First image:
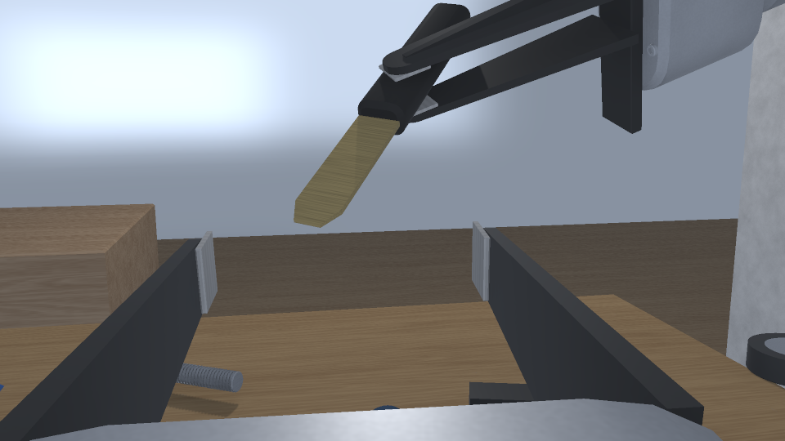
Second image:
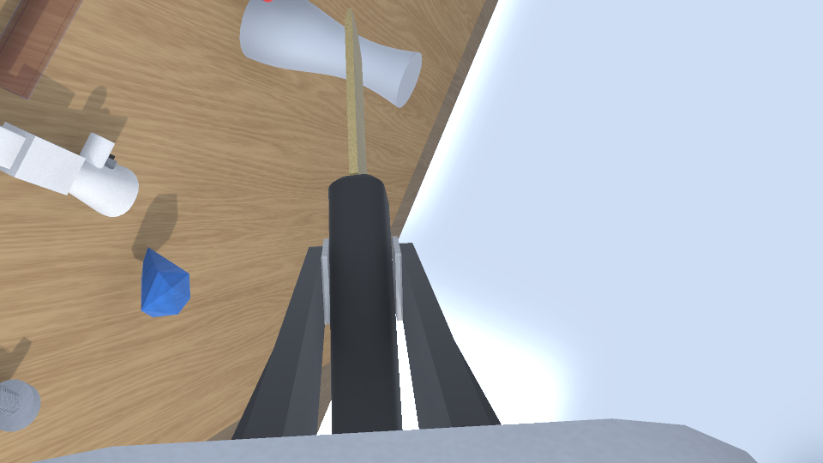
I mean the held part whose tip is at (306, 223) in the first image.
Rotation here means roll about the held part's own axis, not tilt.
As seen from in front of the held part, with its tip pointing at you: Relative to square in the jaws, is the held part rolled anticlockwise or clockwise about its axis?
clockwise
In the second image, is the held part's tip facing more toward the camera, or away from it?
away
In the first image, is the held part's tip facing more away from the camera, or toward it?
toward
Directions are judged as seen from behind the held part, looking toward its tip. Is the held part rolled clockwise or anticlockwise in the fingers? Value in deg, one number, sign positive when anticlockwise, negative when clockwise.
9
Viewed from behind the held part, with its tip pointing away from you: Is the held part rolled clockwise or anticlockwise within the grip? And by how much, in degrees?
anticlockwise, 9°
